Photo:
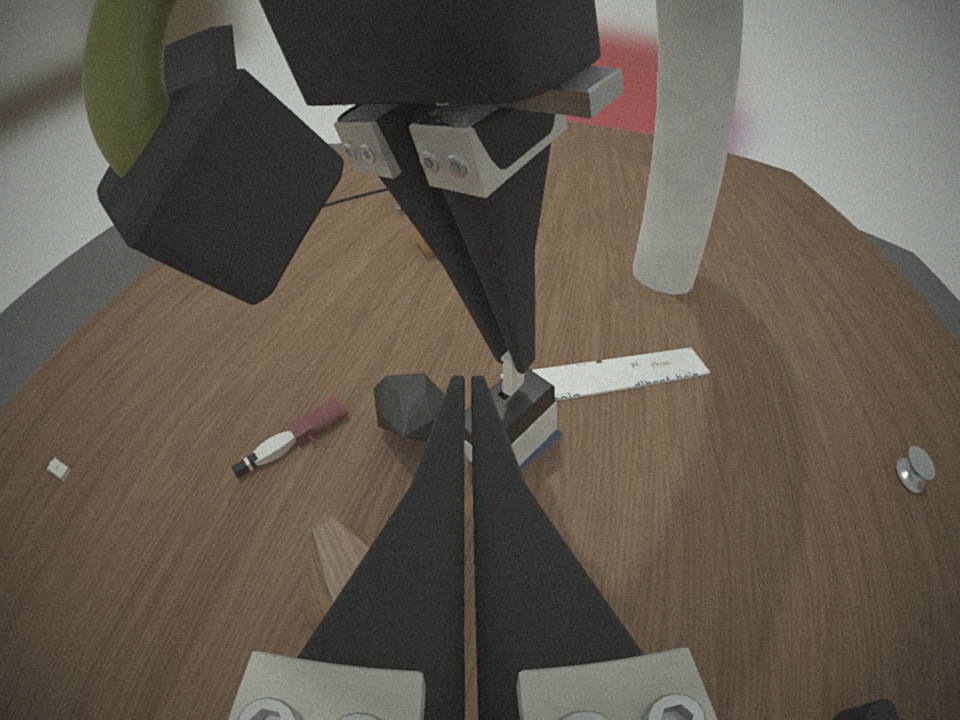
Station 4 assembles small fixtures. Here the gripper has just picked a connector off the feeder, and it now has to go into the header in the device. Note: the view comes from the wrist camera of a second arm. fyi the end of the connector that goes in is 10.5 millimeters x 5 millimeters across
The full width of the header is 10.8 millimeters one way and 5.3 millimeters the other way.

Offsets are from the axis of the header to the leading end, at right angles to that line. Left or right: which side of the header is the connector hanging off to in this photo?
right

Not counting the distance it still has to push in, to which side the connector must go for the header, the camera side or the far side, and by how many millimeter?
To the far side, 3 mm.

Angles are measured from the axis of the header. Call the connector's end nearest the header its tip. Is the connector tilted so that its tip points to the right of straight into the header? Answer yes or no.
no

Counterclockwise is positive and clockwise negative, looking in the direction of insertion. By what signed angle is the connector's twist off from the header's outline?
+8°

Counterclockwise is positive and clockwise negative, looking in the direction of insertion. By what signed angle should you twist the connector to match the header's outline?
-8°

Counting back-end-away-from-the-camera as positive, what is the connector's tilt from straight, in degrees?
4 degrees

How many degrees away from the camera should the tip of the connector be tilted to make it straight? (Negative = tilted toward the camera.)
4°
